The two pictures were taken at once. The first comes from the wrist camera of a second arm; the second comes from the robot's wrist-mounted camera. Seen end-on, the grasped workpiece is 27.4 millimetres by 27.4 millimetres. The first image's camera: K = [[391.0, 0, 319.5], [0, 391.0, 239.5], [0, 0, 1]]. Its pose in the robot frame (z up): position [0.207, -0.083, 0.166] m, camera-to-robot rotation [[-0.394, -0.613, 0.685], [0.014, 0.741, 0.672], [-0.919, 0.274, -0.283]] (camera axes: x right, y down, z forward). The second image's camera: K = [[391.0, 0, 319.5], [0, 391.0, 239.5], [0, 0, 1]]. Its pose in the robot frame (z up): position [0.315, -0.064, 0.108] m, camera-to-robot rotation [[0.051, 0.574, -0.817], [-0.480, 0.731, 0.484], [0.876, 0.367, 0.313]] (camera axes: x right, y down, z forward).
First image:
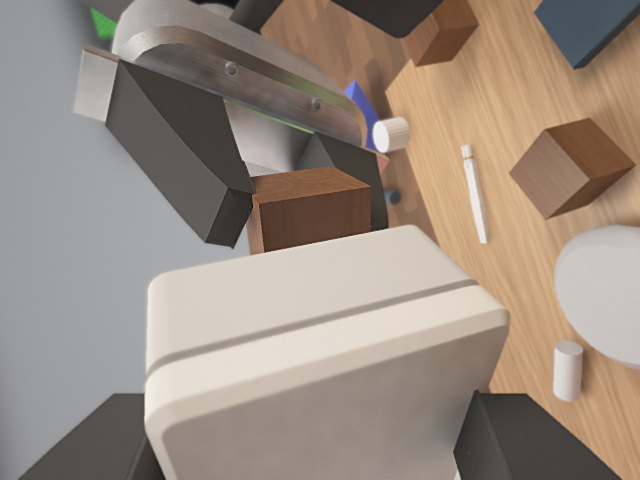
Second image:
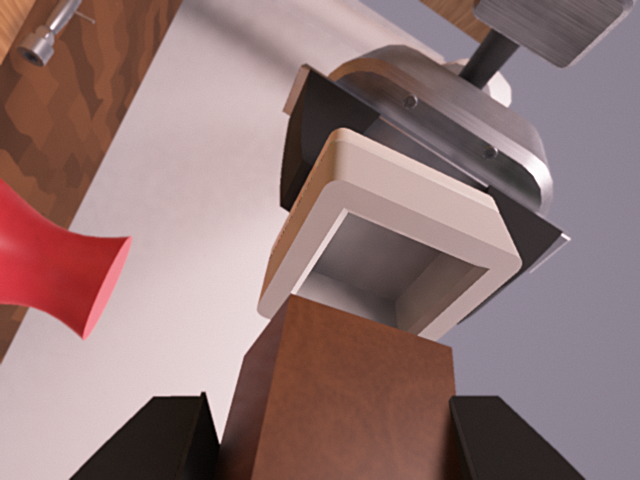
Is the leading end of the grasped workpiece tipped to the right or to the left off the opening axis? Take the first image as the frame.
Right
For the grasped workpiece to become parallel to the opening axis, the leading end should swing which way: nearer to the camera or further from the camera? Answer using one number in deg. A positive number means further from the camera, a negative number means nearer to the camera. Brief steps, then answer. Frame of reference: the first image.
Leading end at x=320, y=248
20 mm back along its center line: x=296, y=222
If it were straight, that would be at x=296, y=211
The difference has a component of 9.7 px further from the camera
At about 2.94 px/mm, that's 9.7 / 2.94 = 3.3 mm
Its back end leans asin(3.3 / 20) = 9° that way, so its leading end points nearer to the camera
Answer: 9
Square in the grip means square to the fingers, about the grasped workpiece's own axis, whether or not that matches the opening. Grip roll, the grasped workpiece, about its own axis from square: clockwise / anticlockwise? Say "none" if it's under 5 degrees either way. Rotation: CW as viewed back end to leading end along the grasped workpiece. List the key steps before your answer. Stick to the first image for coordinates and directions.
Across its leading end, its midline runs from x=264, y=259 to x=370, y=238
Square in the fingers, that would run from x=267, y=237 to x=366, y=259
So it's rolled about 24° clockwise
Answer: Clockwise
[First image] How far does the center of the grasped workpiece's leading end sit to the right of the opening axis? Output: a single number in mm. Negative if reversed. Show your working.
Leading end at x=320, y=248, opening at x=302, y=346
Gap along the axis ≈ 23.6 mm
Pushed straight in, it lands at x=360, y=313
Its miss has a component of 67.1 px to the right
Scale that way ≈ 5.15 px/mm
Offset = 67.1 / 5.15 = 13.0 mm
Answer: 13.0
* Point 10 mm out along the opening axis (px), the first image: x=288, y=312
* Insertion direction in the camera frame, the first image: [0.33, 0.52, -0.79]
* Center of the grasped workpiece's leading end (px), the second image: x=337, y=351
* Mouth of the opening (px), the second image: x=377, y=290
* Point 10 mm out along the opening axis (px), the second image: x=379, y=324
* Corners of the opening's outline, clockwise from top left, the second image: x=348, y=217, x=477, y=271, x=399, y=344, x=289, y=306
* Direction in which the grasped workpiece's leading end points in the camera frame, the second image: [0.13, -0.77, 0.63]
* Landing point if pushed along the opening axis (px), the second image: x=341, y=259
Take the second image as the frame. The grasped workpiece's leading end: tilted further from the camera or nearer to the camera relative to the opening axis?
Nearer
